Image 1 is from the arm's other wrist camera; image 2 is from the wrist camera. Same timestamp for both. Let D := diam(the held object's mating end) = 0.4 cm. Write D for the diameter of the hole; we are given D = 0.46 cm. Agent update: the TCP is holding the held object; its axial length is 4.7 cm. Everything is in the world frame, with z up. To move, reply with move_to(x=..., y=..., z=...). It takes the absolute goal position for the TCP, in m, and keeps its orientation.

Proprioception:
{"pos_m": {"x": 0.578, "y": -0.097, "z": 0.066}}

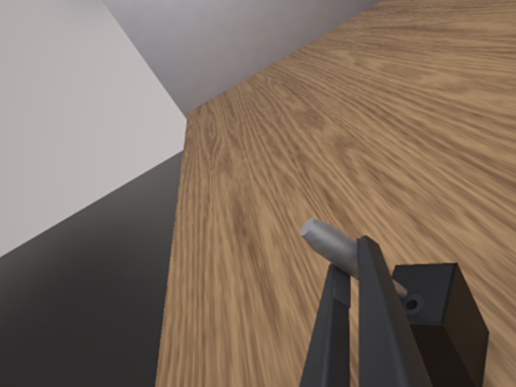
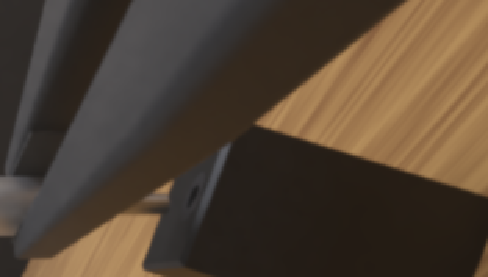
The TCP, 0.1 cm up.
move_to(x=0.578, y=-0.097, z=0.067)
